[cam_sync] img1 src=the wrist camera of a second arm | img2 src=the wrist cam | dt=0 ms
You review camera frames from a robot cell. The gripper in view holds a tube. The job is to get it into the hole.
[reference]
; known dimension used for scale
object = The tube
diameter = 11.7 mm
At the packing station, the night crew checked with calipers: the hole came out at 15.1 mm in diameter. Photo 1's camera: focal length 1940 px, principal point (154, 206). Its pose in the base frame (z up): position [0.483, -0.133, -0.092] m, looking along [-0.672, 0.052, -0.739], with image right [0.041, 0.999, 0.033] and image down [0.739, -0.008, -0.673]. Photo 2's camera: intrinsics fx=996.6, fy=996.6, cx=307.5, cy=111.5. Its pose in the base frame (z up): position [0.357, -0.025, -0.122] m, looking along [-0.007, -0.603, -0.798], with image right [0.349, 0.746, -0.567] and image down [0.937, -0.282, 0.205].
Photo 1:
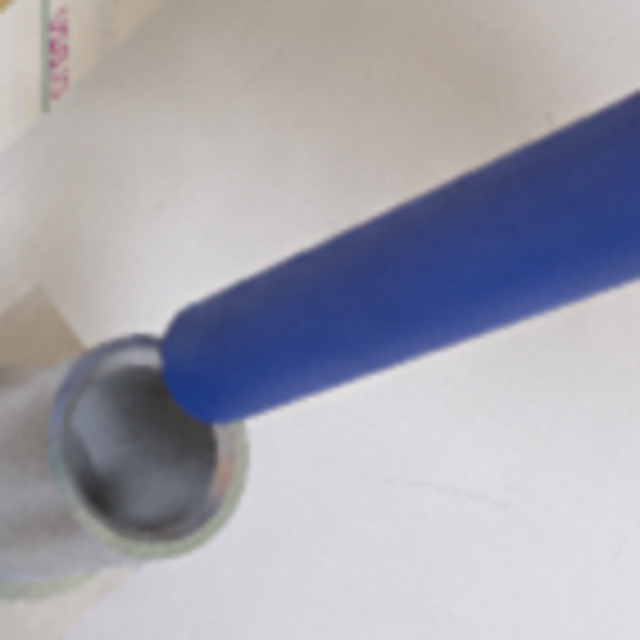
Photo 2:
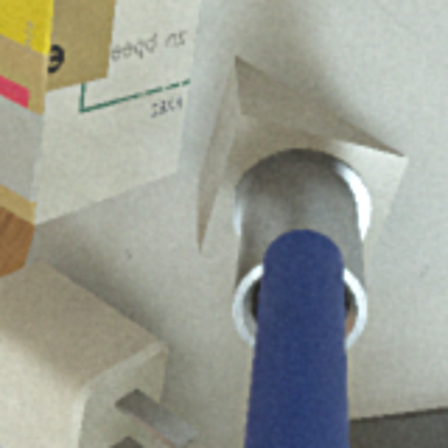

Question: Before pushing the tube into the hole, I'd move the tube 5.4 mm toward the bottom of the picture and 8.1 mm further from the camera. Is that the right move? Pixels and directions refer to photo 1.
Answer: Not yet. That move goes the wrong way. Tilt the tube's rear end 2.0 degrees toward the bottom of the picture, pivoting on its leading end. Shift the tube 5.4 mm toward the bottom of the picture and 8.1 mm nearer to the camera. Then slide it straight in.
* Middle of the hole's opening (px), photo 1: (150, 445)
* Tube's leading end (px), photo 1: (216, 362)
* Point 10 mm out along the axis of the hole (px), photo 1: (204, 430)
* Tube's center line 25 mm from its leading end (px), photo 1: (370, 298)
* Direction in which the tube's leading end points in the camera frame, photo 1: [-0.47, 0.27, 0.84]
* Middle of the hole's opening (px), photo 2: (299, 311)
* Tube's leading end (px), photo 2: (303, 264)
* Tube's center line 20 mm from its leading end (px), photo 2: (300, 350)
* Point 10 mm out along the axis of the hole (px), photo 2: (299, 355)
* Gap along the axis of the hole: 1.8 mm
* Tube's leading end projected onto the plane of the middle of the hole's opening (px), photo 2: (303, 257)
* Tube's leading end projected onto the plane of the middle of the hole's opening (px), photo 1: (207, 365)

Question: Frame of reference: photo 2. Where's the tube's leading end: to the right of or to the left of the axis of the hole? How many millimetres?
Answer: 0.4 mm right
